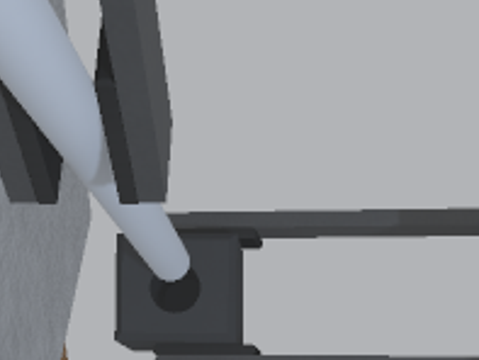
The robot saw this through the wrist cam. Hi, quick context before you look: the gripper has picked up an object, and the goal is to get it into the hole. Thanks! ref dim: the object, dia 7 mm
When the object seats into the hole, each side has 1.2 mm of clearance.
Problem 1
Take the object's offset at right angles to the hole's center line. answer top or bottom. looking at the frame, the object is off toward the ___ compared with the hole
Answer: top
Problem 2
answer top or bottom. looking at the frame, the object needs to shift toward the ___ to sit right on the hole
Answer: bottom
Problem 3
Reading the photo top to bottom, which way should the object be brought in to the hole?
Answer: Toward the bottom
